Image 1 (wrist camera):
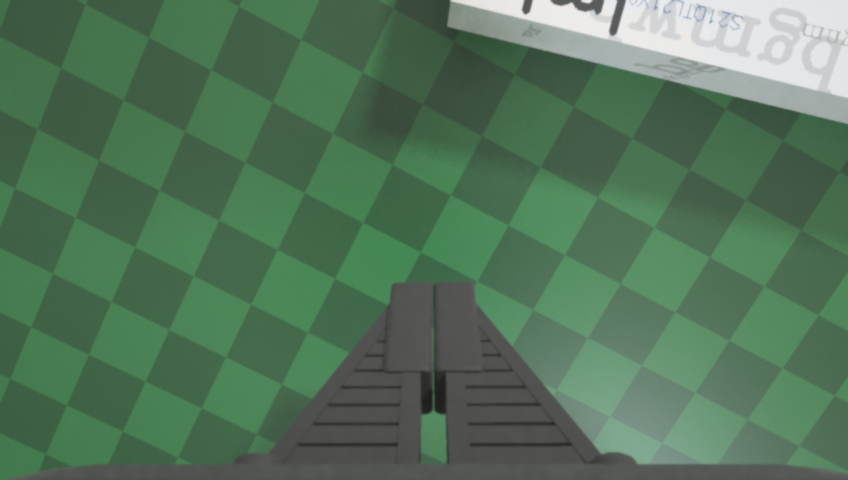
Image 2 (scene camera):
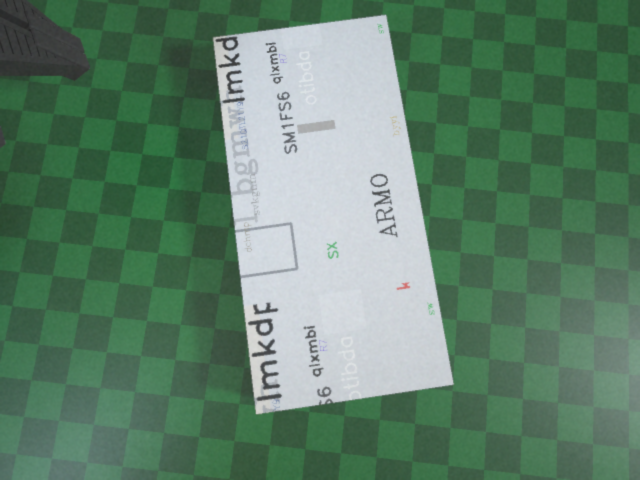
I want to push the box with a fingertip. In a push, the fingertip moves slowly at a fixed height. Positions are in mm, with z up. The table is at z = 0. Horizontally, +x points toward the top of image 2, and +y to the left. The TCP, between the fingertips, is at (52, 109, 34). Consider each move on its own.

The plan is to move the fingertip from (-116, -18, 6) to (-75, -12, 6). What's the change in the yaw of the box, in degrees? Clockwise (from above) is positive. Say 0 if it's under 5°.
0

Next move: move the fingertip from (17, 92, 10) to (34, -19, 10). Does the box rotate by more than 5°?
Yes

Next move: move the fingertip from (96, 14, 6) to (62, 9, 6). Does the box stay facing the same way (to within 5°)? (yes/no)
yes
